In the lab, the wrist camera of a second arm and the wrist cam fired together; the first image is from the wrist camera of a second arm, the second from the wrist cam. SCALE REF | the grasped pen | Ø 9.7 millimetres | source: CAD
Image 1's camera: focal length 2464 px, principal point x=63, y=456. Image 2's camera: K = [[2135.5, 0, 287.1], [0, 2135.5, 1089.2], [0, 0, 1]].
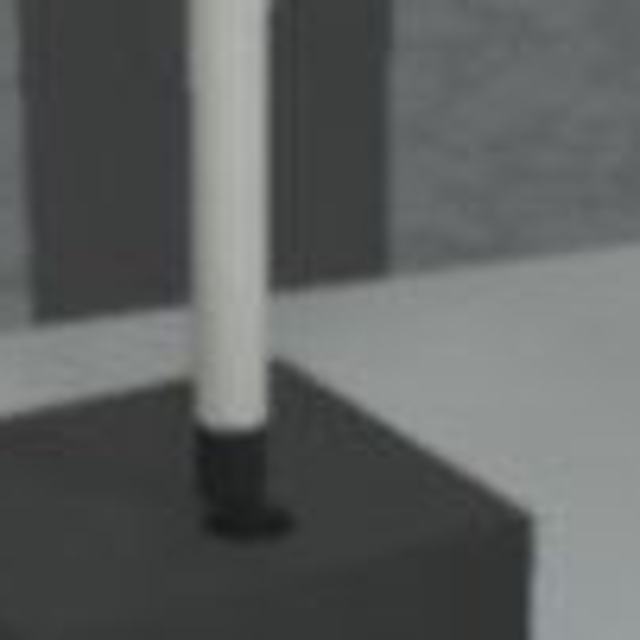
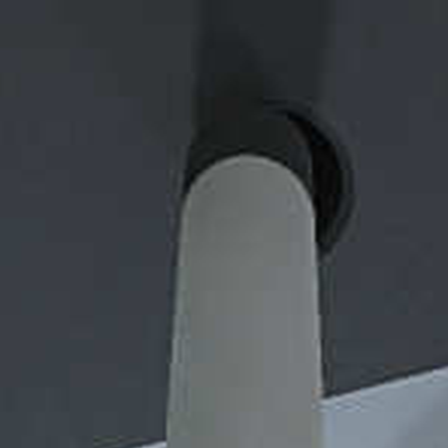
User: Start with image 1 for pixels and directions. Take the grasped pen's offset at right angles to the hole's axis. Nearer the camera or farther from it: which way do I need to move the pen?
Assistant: Nearer the camera.
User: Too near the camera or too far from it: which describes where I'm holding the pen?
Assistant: Too far from it.
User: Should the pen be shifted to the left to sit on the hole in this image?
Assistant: No
